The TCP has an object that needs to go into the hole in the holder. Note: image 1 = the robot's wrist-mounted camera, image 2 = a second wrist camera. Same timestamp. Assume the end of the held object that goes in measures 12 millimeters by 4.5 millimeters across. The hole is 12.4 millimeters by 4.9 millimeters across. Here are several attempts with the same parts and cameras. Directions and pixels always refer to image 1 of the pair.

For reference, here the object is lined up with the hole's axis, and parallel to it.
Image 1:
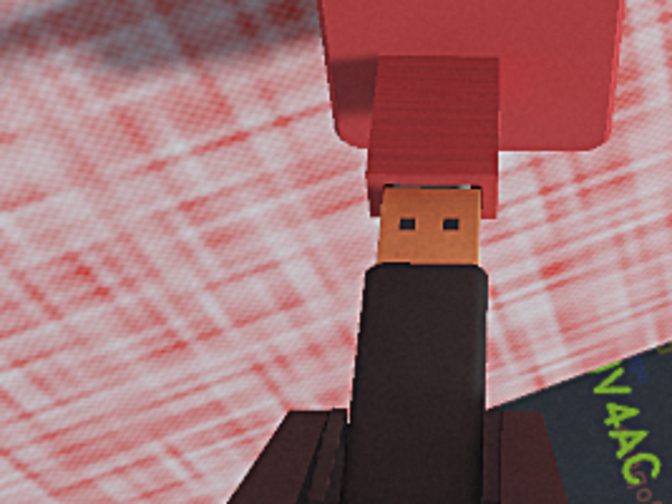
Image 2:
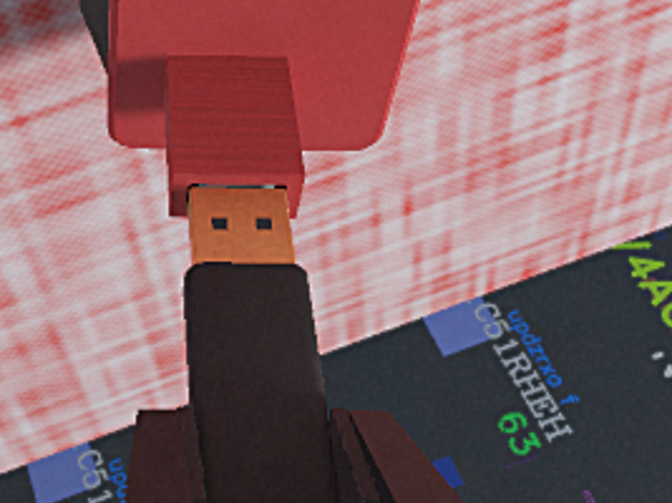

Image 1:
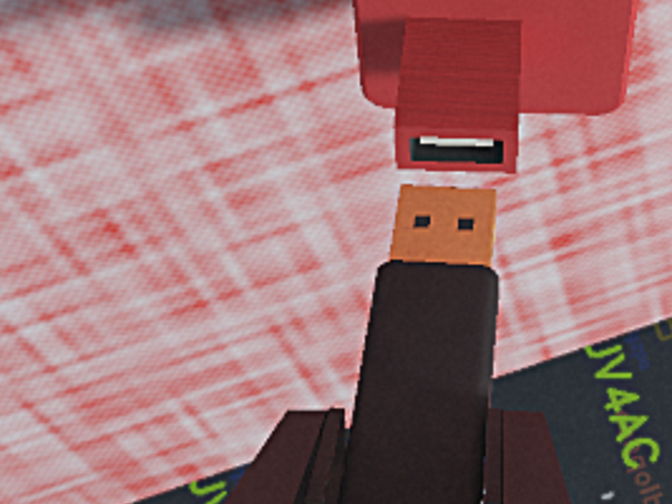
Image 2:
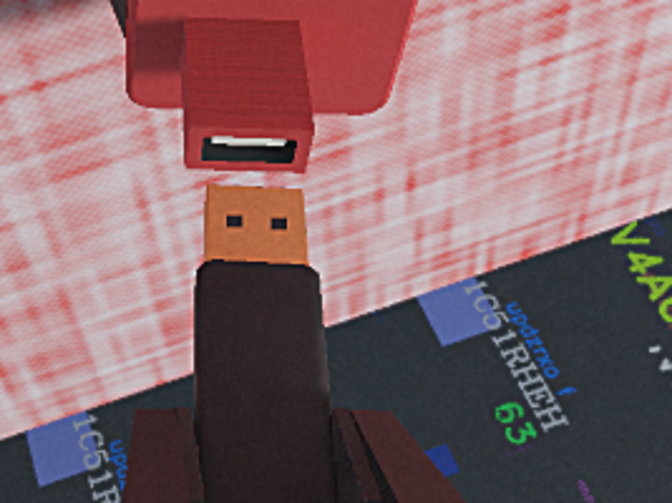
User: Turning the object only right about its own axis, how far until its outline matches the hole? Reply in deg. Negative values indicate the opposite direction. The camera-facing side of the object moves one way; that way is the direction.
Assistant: +1
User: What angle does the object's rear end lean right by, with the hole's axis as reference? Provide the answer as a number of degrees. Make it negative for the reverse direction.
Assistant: -2
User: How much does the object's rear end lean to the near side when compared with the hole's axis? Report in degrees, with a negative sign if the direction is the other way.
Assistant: -1
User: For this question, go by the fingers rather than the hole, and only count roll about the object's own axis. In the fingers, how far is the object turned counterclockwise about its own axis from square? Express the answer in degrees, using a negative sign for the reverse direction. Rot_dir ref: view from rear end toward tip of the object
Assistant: 0
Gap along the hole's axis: 9.5 mm
